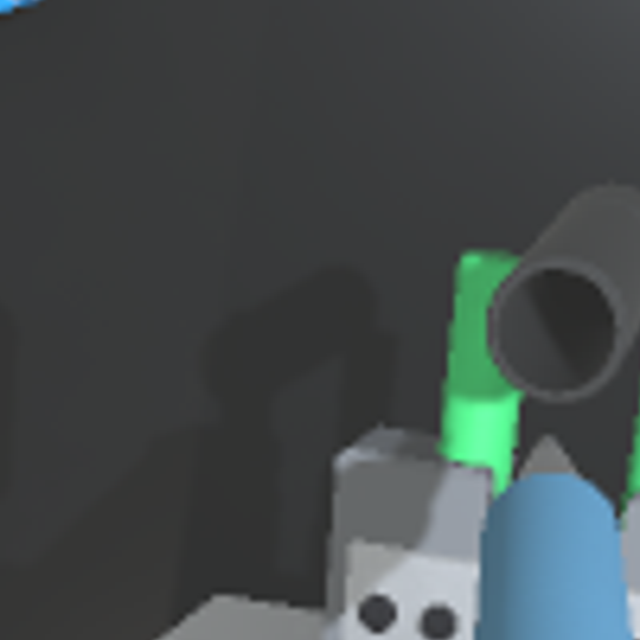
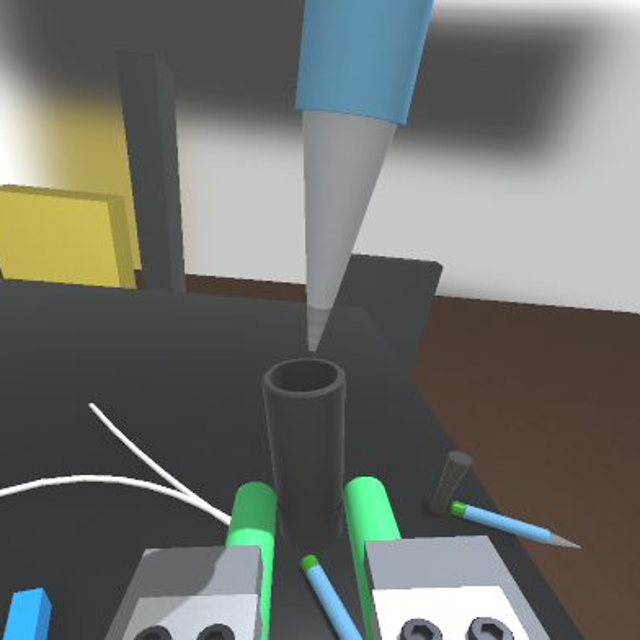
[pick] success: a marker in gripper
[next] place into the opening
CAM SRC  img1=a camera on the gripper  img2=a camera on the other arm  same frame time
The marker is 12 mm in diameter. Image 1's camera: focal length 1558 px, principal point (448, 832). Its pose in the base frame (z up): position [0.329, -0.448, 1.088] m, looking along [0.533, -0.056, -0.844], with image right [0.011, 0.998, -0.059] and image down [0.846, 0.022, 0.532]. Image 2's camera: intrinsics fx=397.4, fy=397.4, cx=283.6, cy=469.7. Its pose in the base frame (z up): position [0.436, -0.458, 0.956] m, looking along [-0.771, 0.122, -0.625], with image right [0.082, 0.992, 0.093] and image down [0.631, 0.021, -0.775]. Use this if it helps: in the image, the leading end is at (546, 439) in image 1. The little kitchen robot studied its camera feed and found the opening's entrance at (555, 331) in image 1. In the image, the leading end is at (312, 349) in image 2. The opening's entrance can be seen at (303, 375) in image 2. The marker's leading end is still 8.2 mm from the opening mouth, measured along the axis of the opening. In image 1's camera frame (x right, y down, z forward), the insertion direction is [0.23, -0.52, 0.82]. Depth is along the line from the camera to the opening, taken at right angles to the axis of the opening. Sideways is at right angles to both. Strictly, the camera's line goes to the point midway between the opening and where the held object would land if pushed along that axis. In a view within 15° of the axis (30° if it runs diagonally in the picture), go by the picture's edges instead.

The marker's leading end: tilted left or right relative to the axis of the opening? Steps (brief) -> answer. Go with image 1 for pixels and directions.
Leading end at (546, 439)
30 mm back along its center line: (550, 556)
If it were straight, that would be at (484, 549)
The difference has a component of 59.3 px right
At about 11.77 px/mm, that's 59.3 / 11.77 = 5.0 mm
Its back end leans asin(5.0 / 30) = 10° that way, so its leading end points left
Final answer: Left

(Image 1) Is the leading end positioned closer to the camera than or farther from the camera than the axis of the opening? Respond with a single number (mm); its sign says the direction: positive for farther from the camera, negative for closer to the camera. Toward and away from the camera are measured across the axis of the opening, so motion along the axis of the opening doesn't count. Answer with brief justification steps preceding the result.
Image 1: leading end at (546, 439), opening at (555, 331)
Image 2: leading end at (312, 349), opening at (303, 375)
Let g be the gap along the axis, d the offset away from image 1's camera, and s the offset to the right in image 1
s ≈ 4.9 mm
In image 1 it looks 8.9 mm out along the axis: 0.3 g + 0.95 d - 0.05 s = 8.9
In image 2 it looks 3.6 mm out along the axis: 0.9 g - 0.4 d - 0.18 s = 3.6
Solving: g = 8.1 mm, d = 7.1 mm
Final answer: 7.1

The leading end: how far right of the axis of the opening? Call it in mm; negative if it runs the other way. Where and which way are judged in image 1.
4.9

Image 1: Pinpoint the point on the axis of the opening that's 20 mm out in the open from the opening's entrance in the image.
(518, 387)

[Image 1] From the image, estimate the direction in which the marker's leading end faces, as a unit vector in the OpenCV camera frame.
[0.04, -0.54, 0.84]

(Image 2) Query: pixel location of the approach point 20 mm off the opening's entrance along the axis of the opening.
(296, 250)

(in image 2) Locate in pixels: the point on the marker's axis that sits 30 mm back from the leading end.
(357, 68)

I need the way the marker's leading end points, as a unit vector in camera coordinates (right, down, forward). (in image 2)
[-0.11, 0.77, 0.63]

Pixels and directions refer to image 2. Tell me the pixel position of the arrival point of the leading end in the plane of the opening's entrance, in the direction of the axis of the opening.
(313, 398)

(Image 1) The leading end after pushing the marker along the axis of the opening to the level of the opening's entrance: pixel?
(560, 415)

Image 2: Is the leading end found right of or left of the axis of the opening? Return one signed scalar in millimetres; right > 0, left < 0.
1.6

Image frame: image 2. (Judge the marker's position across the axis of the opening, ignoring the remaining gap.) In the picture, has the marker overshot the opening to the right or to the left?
It has overshot to the right.
